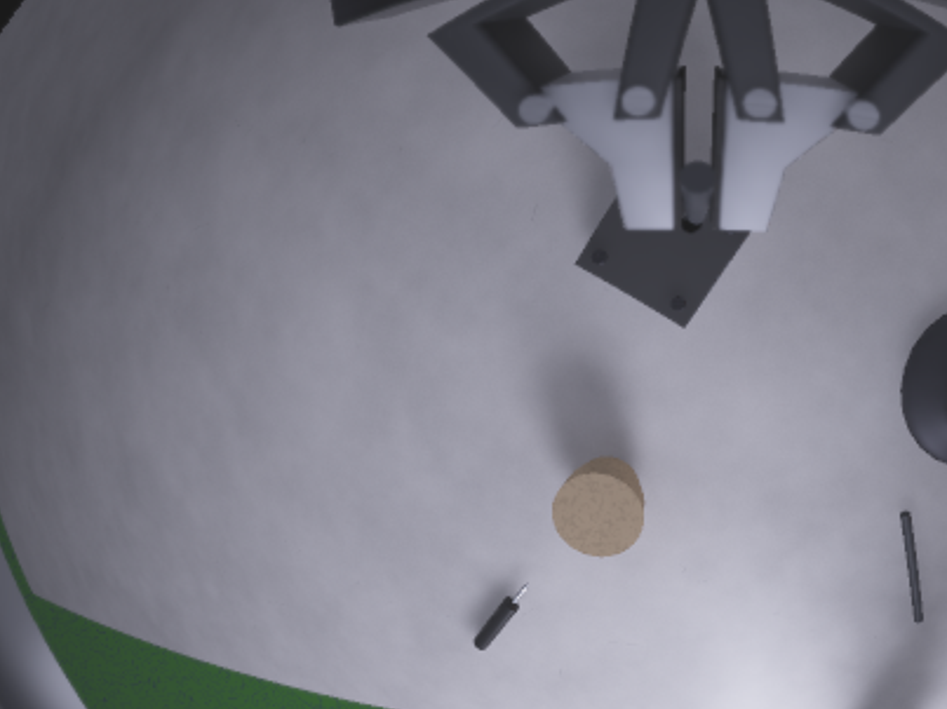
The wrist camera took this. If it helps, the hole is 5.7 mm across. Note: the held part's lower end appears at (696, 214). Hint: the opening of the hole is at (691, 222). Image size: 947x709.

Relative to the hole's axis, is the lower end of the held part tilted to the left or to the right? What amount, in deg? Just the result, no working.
0°
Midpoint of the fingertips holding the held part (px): (696, 206)
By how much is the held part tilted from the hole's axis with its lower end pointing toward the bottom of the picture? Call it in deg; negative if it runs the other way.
0
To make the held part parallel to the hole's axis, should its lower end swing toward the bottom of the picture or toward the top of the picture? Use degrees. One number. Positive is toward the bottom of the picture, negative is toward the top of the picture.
0
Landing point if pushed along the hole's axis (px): (696, 219)
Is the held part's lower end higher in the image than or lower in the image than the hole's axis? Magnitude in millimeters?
Higher, 1.1 mm
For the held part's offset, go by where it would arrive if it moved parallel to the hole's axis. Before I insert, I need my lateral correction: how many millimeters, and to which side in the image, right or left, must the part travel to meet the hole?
1.5 mm, left
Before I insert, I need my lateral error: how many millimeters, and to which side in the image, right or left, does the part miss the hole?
1.5 mm, right
